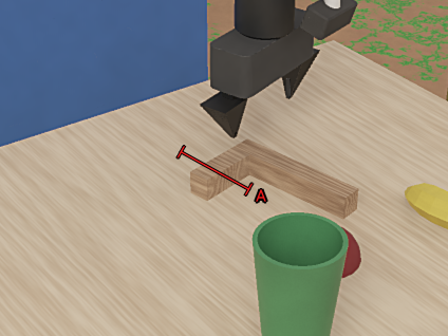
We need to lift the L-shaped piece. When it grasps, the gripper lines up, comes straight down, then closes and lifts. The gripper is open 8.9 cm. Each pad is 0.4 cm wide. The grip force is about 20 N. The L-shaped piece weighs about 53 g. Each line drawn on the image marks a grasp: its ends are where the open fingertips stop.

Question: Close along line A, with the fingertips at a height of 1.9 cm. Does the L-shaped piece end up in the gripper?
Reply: Yes.
